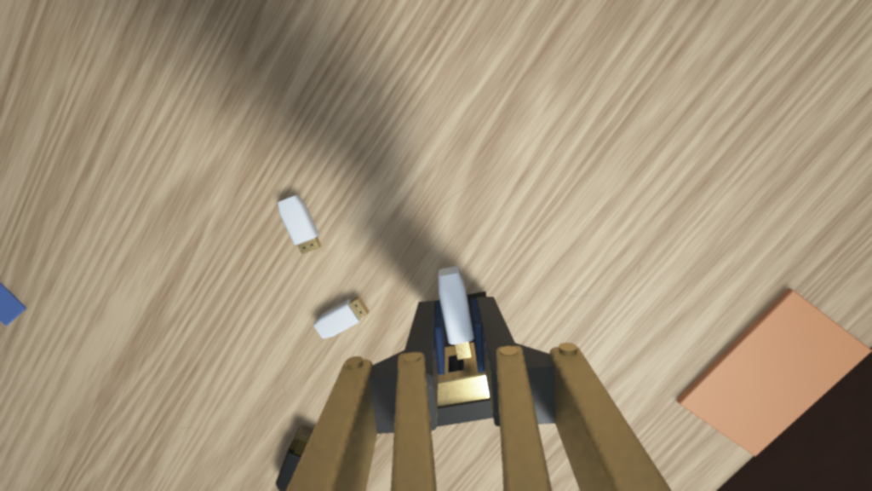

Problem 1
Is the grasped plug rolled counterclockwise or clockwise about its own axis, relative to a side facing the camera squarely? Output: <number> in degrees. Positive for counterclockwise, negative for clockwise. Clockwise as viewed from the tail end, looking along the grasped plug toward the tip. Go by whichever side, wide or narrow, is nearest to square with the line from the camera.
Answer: -3
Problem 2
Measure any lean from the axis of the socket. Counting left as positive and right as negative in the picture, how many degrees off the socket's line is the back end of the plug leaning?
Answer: -2°
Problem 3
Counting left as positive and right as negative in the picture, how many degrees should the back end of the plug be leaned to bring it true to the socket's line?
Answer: 2°
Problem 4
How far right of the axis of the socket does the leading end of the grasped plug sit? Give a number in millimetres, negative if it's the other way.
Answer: 4
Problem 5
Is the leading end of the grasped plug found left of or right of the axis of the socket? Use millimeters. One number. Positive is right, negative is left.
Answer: 4
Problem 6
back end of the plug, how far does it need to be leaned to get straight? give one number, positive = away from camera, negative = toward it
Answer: -4°
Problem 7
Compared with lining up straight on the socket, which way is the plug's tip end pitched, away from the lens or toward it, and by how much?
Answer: Toward the lens, 4°
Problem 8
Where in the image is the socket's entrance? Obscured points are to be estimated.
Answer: (456, 363)
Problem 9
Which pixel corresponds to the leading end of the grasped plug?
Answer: (464, 352)
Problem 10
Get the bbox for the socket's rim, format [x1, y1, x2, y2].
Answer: [448, 353, 463, 372]
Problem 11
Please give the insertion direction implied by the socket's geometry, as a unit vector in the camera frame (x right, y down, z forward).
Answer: [0.21, 0.95, 0.24]
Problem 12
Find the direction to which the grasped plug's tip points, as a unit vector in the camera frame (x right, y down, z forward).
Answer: [0.19, 0.97, 0.17]
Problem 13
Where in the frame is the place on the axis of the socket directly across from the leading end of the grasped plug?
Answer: (453, 353)
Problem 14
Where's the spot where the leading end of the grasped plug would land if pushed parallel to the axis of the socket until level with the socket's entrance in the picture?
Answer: (466, 361)
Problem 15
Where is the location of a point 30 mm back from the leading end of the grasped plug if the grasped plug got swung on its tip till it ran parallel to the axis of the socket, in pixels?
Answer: (447, 276)
